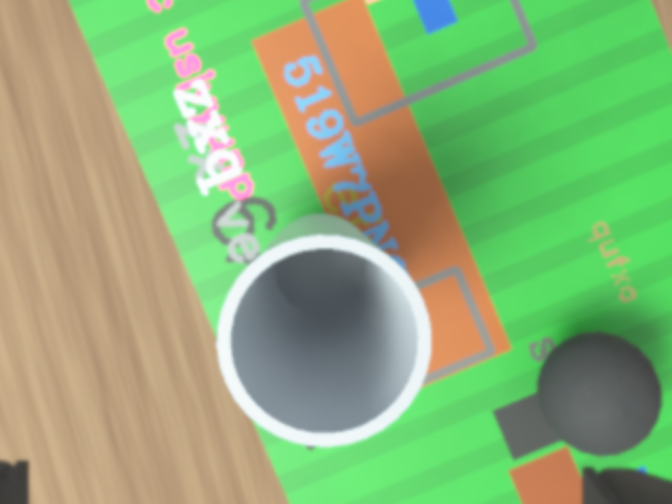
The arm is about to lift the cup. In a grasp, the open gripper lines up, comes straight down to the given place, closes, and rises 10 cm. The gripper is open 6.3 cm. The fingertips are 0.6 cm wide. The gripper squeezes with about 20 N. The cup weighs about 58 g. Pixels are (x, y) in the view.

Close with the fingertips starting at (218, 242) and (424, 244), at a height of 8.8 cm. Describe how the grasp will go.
It slips out as the fingers close.
